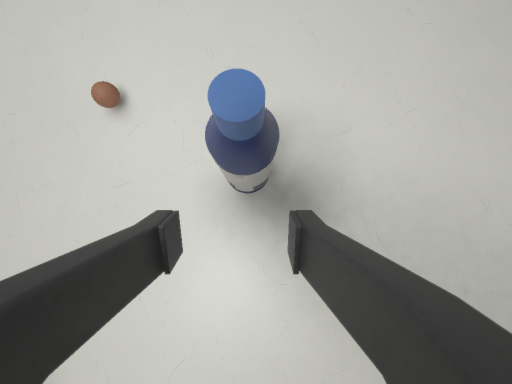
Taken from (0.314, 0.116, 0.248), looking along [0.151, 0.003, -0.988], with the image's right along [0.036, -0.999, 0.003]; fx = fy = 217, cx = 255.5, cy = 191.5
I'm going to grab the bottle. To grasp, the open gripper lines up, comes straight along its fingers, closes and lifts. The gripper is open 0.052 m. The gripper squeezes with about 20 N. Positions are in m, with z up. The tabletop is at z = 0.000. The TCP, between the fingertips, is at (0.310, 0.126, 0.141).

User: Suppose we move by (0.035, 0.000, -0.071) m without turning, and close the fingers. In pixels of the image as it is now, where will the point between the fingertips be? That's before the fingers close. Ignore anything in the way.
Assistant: (245, 186)

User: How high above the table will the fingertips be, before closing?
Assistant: 0.070 m

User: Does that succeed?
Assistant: No.

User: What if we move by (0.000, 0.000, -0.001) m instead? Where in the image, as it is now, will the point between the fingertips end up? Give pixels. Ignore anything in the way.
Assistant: (234, 231)

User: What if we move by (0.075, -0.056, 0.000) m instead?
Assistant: (346, 94)
